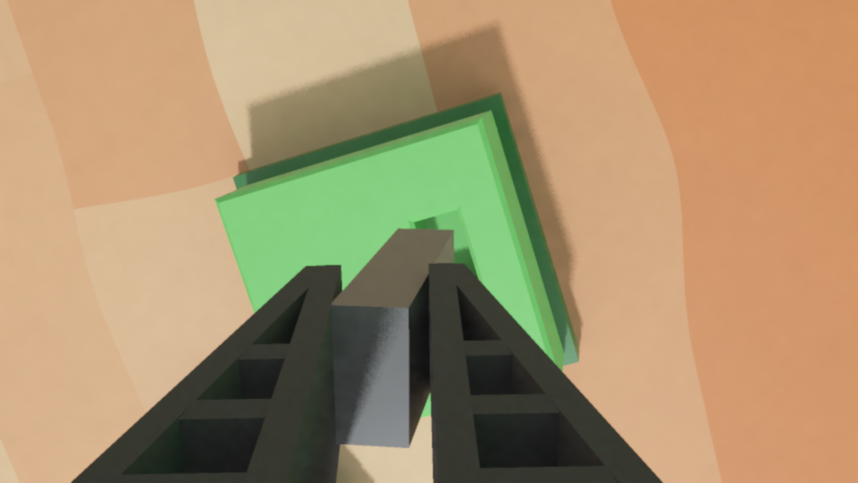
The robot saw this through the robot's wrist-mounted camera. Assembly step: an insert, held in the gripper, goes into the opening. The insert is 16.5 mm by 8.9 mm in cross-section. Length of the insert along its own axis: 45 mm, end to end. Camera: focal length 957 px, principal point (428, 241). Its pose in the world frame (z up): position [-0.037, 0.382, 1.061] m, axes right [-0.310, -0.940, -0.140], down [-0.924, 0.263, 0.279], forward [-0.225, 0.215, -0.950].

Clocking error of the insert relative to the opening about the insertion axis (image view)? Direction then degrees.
CW 17.6 deg
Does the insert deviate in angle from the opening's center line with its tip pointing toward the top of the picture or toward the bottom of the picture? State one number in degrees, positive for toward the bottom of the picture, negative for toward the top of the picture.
0.2
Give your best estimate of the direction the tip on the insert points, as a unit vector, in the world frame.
[-0.07, 0.03, -1.00]
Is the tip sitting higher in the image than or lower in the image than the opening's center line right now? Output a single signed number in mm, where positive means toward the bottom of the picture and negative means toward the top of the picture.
-8.0
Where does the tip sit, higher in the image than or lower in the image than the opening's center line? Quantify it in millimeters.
higher, 8.0 mm
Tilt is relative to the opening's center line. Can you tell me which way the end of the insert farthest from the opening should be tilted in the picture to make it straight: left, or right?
Left
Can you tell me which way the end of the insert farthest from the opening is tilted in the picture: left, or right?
Right
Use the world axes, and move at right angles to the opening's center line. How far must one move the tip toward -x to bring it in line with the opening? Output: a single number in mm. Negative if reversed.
6.2
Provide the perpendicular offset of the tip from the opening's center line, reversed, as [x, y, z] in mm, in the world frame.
[-6.2, 6.7, 0.5]
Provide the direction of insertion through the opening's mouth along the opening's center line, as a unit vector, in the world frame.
[-0.08, 0.00, -1.00]
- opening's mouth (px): (446, 255)
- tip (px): (425, 280)
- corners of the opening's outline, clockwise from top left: (412, 222), (456, 210), (480, 287), (437, 299)
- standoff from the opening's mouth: 53.1 mm
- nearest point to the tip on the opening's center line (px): (398, 327)
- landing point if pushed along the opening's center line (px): (467, 219)
